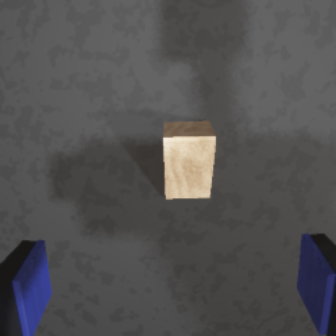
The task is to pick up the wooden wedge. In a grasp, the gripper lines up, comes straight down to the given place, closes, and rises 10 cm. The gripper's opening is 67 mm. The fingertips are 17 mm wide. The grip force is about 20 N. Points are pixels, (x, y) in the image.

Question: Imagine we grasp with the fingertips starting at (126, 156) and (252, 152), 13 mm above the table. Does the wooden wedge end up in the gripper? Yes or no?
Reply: Yes
